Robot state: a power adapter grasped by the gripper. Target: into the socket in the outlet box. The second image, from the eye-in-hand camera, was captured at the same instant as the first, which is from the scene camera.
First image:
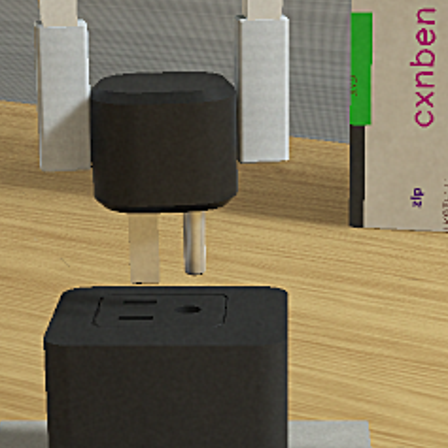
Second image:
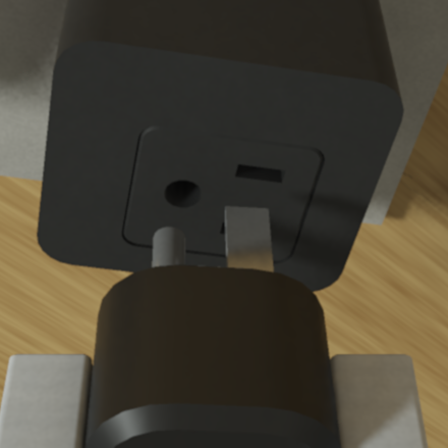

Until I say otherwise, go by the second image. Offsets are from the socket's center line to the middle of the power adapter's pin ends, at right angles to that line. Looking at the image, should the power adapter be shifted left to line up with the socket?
No

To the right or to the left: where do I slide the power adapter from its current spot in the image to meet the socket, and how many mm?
To the right, 1.8 mm

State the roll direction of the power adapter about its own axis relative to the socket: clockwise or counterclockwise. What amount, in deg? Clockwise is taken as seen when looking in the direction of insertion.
5 degrees counterclockwise

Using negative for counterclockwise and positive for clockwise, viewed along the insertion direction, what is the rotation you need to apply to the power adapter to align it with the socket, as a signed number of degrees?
+5°

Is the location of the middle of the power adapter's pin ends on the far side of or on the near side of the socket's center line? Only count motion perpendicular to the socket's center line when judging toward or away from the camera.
far side

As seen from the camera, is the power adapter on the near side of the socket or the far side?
far

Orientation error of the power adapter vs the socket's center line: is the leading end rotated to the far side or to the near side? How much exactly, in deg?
1 degree to the far side

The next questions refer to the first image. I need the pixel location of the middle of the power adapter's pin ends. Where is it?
[168, 273]

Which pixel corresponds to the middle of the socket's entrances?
[161, 309]

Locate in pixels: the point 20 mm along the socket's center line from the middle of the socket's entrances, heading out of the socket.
[159, 220]

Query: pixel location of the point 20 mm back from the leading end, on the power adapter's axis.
[165, 184]

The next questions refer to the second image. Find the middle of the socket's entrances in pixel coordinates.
[219, 198]

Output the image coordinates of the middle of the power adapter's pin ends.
[208, 238]

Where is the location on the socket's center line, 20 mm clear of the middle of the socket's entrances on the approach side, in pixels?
[220, 296]

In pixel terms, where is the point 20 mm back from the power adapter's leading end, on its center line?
[209, 341]

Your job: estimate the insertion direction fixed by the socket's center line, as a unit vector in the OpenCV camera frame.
[0.00, -0.65, 0.76]

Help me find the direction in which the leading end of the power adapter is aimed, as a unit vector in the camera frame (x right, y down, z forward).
[-0.01, -0.63, 0.77]

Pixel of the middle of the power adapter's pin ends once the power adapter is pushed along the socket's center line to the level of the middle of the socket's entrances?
[208, 201]

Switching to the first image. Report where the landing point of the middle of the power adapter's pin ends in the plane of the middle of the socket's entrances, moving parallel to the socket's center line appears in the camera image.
[169, 308]
